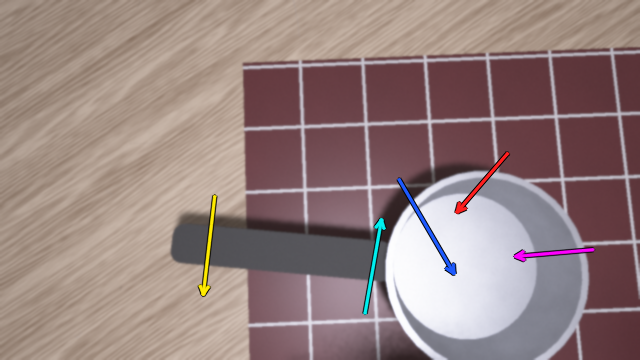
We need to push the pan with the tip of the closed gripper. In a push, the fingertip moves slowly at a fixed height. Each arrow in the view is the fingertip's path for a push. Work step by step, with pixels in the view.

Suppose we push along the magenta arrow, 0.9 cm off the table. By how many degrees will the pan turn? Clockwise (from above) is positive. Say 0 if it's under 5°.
Center of mass: [451, 265]
Path: [592, 249] to [515, 256]
Looking along the push, its line passes 0.1 cm right of the center of mass.
That leaves almost no lever to turn it.
Answer: 0
